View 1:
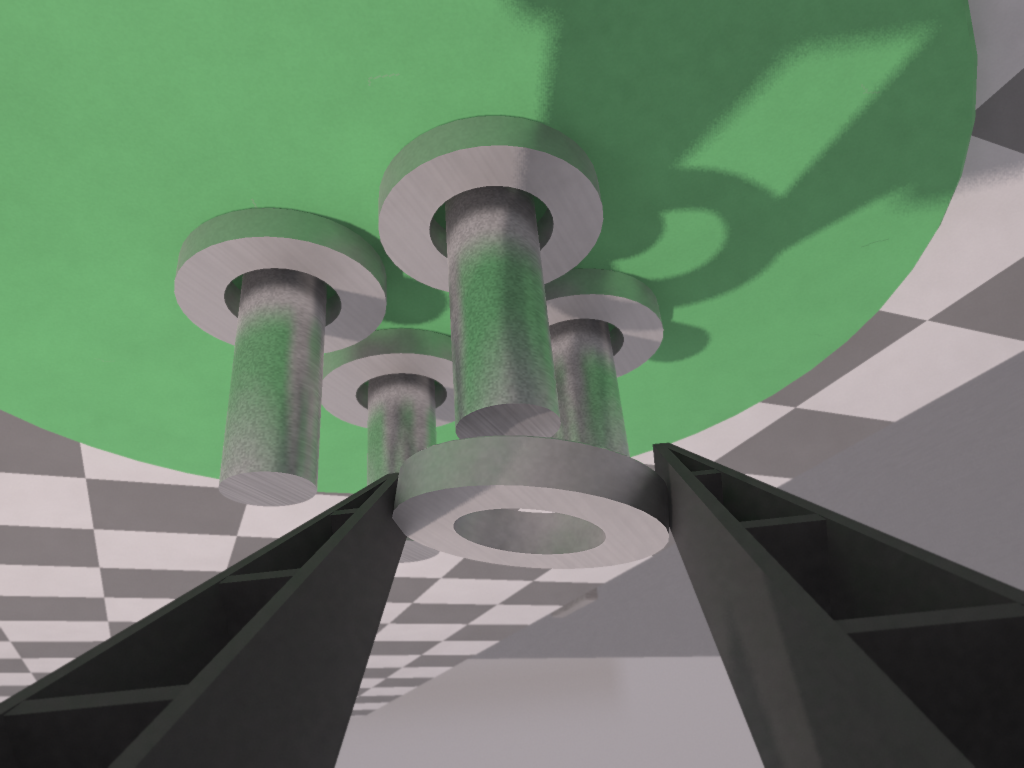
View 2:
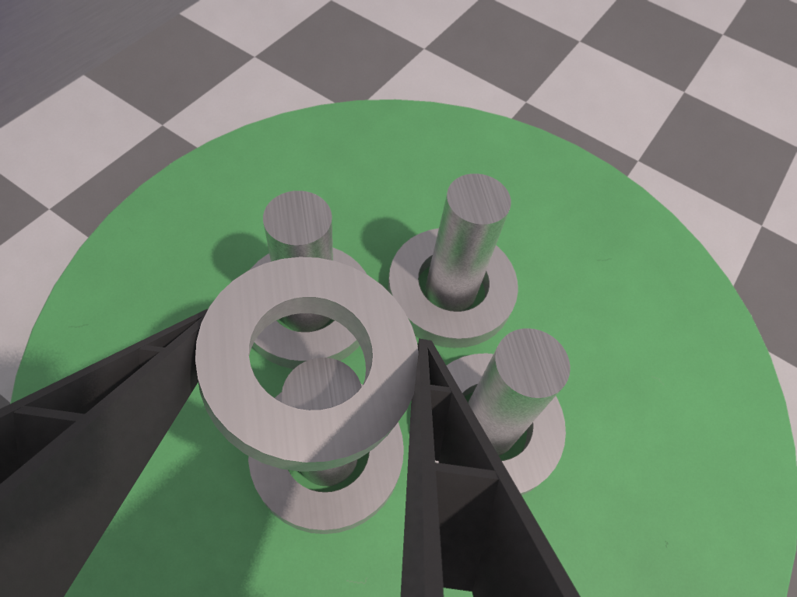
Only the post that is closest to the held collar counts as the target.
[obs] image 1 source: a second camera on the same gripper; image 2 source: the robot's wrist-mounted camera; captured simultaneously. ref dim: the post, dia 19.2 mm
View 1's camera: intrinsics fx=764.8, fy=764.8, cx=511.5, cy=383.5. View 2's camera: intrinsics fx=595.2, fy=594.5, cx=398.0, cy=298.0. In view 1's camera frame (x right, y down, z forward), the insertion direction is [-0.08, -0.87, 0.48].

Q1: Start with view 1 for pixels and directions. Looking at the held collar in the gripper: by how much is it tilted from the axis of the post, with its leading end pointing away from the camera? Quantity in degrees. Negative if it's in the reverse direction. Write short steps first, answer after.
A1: If it were straight, the held collar would be seen about 69° from end-on
It's seen about 70° from end-on
Its rear end leans 70 - 69 = 1° farther from the camera, so its leading end points closer to the camera
Answer: -1

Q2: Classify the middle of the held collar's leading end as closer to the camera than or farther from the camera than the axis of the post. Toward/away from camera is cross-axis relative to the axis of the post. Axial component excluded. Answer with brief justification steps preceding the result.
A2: View 1: leading end at (532, 489), post at (508, 427)
View 2: leading end at (308, 365), post at (322, 394)
Let g be the gap along the axis, d the offset away from view 1's camera, and s the offset to the right in view 1
s ≈ 3.3 mm
In view 1 it looks 11.1 mm out along the axis: 0.9 g + 0.43 d - 0.01 s = 11.1
In view 2 it looks 6.8 mm out along the axis: 0.35 g + 0.89 d + 0.29 s = 6.8
Solving: g = 11.4 mm, d = 2.1 mm
Answer: Farther

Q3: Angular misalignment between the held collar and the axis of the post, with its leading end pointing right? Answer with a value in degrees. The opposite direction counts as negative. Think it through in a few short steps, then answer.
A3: Leading end at (532, 489)
10 mm back along its center line: (528, 544)
If it were straight, that would be at (537, 544)
The difference has a component of 9.2 px left
At about 5.85 px/mm, that's 9.2 / 5.85 = 1.6 mm
Its rear end leans asin(1.6 / 10) = 9° that way, so its leading end points right
Answer: 9
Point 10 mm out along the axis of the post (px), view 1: (512, 479)
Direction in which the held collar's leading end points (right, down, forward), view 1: [0.08, -0.88, 0.46]
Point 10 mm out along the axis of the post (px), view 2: (320, 378)
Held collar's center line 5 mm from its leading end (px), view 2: (310, 356)
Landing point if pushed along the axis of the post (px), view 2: (310, 384)
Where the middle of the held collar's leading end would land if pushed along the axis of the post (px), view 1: (526, 430)

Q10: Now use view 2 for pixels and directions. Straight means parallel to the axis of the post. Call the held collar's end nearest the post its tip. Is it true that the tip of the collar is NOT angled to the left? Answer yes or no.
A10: no

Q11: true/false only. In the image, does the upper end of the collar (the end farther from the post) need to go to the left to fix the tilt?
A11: true
